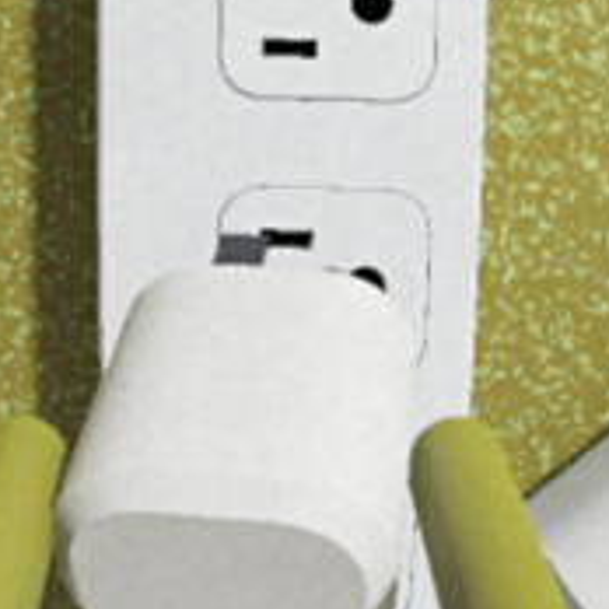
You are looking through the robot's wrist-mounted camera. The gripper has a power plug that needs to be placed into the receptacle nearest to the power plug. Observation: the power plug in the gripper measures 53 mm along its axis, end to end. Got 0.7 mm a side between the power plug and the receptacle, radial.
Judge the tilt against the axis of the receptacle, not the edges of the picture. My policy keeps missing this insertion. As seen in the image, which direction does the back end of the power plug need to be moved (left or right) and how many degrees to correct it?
Right, 6 degrees

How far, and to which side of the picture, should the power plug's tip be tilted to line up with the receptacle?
6° to the left

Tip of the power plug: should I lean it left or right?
Left.

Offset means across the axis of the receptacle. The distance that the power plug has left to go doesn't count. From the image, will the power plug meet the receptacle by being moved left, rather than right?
No

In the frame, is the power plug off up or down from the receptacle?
up

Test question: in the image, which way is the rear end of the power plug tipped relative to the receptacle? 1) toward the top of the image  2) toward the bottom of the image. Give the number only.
2
